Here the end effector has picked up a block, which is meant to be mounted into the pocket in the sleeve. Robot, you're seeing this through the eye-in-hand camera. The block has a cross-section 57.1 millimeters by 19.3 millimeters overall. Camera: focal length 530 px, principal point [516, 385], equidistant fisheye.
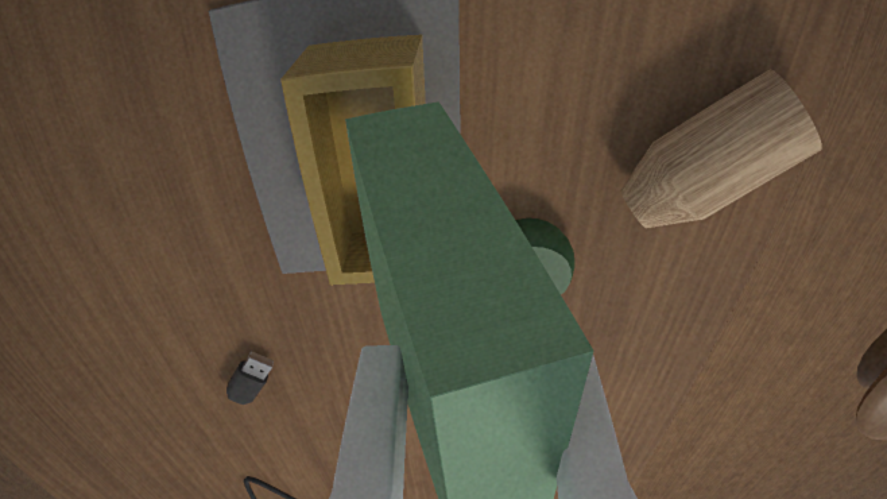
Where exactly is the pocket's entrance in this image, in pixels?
[362, 190]

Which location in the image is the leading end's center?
[404, 218]

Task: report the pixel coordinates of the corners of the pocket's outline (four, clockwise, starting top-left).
[302, 95], [392, 86], [412, 269], [341, 273]

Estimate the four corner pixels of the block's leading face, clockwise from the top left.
[345, 118], [438, 101], [448, 294], [380, 311]

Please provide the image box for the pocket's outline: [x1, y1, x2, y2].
[302, 86, 412, 273]

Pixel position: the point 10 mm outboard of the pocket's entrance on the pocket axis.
[356, 211]

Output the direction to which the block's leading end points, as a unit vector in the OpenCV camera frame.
[-0.36, -0.78, 0.52]

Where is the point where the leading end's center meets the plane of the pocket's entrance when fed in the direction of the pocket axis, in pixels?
[411, 170]

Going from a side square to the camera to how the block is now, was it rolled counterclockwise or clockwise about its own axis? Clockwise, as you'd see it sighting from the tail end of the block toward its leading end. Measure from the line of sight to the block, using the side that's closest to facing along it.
Clockwise

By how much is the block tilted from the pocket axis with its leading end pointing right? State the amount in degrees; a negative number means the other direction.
-17

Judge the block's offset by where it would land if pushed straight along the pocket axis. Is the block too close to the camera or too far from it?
Too close

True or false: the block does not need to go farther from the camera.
False
